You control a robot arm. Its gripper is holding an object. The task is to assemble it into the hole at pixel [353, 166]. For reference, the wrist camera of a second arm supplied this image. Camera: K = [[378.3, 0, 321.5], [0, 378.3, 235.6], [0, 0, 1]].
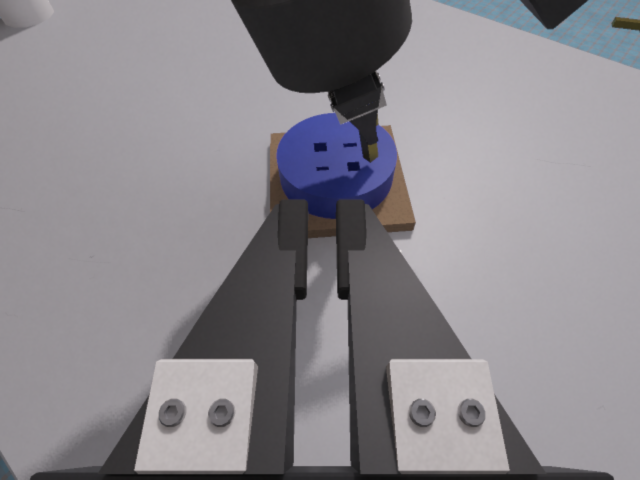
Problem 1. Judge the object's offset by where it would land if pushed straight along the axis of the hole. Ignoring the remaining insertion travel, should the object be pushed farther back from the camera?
No.

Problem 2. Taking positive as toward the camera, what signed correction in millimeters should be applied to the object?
+2.7 mm

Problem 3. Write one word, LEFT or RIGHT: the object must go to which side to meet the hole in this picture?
LEFT

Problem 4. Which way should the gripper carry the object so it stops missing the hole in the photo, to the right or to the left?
It should carry it to the left.

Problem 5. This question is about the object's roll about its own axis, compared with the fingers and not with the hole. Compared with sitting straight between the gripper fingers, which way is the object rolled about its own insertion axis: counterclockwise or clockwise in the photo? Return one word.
counterclockwise

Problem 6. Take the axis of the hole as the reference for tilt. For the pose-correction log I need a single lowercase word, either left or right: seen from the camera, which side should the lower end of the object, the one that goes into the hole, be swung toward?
left

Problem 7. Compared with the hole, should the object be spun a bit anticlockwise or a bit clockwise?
clockwise
